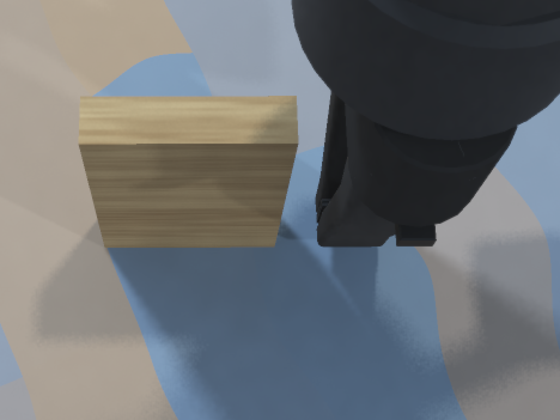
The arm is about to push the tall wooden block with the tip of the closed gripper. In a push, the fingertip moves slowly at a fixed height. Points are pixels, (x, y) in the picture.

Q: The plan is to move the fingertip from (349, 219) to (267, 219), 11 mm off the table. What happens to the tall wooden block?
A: It slides along with almost no turn.
